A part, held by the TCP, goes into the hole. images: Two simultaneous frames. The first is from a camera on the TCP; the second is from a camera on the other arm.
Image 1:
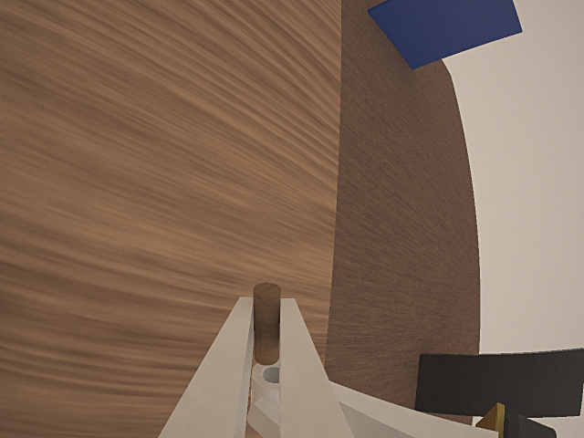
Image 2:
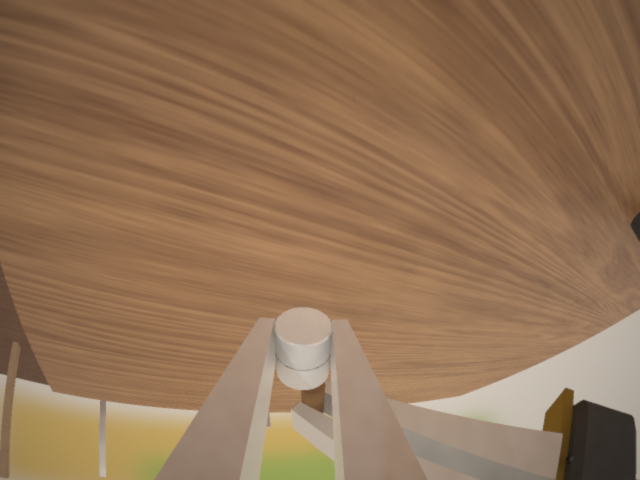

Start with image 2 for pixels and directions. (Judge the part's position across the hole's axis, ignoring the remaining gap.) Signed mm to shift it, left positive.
4 mm

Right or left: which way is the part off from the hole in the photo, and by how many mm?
Right, 4 mm

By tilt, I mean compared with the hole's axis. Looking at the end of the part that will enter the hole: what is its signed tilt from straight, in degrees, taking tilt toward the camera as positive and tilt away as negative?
3°

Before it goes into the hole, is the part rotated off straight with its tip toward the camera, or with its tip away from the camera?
It's rotated with its tip toward the camera.

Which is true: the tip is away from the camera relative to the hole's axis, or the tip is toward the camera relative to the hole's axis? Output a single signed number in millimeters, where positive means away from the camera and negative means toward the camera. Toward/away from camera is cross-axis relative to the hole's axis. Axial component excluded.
2

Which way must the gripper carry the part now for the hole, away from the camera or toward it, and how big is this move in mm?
Toward the camera, 2 mm.
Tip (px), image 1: (266, 357)
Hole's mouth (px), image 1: (274, 373)
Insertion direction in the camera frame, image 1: [-0.10, 0.95, 0.31]
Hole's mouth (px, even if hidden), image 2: (302, 369)
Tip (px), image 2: (313, 384)
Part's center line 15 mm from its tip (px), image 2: (312, 403)
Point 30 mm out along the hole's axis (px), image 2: (302, 411)
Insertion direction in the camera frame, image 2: [0.04, -0.87, -0.49]
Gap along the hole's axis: 12 mm
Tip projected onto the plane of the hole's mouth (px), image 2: (314, 366)
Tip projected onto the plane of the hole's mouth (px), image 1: (265, 377)

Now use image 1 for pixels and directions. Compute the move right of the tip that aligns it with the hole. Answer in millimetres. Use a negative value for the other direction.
4

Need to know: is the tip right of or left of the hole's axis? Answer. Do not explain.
Left
